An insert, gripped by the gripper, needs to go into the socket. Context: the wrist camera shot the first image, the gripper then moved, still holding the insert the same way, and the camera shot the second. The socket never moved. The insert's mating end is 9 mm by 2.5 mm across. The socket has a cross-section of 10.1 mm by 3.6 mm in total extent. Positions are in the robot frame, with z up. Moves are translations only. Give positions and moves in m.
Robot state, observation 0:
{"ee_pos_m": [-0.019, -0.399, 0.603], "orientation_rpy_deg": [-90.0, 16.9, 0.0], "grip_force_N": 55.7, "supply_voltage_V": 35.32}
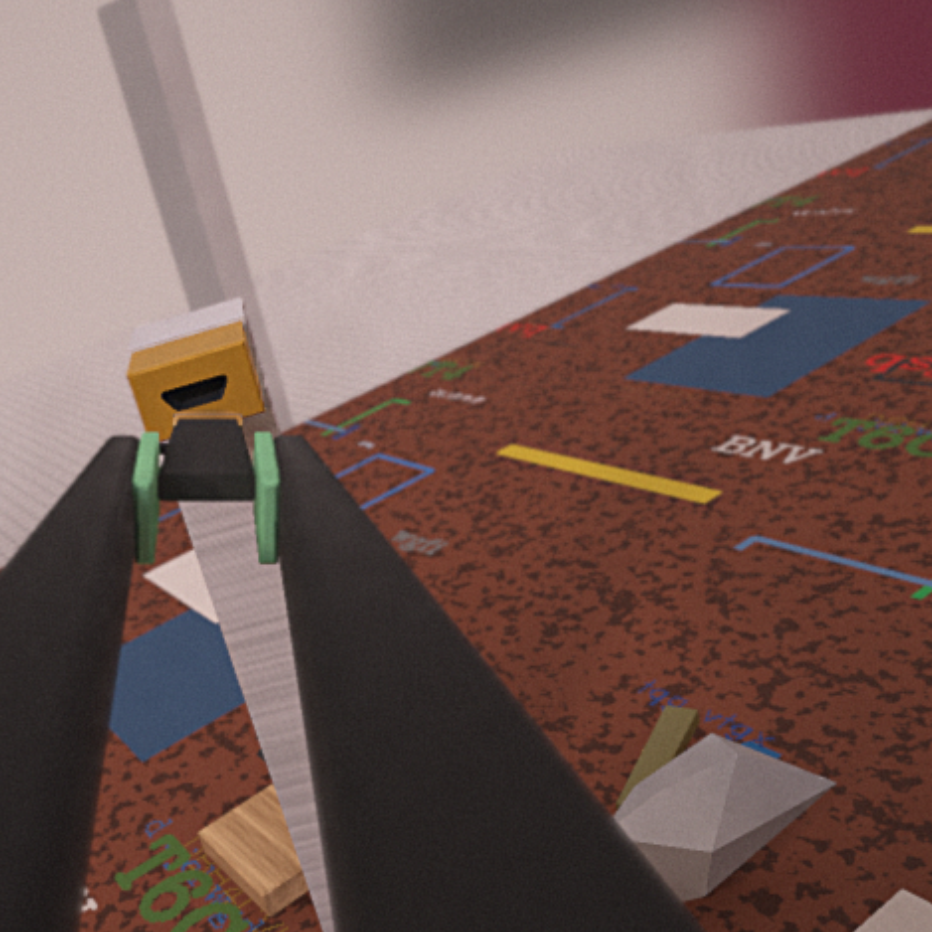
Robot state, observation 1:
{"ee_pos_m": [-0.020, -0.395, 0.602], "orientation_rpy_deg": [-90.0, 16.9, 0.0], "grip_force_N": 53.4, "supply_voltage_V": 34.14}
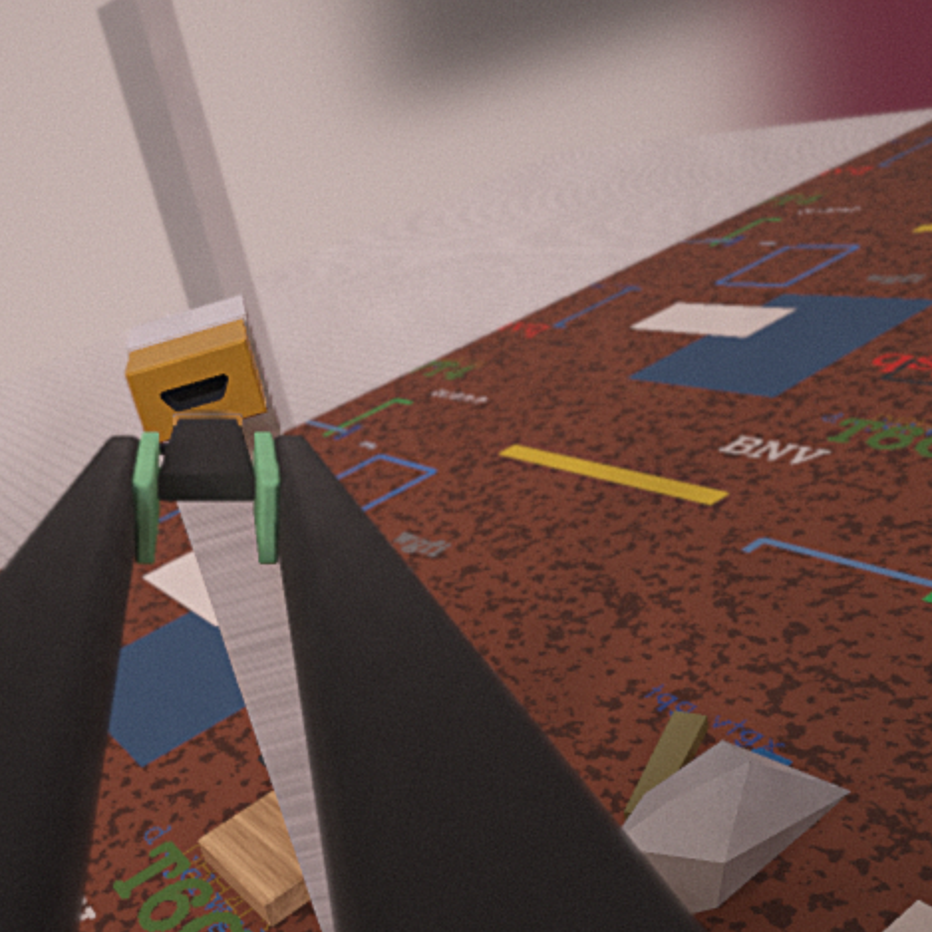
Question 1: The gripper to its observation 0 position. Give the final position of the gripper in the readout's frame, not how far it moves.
[-0.019, -0.399, 0.603]
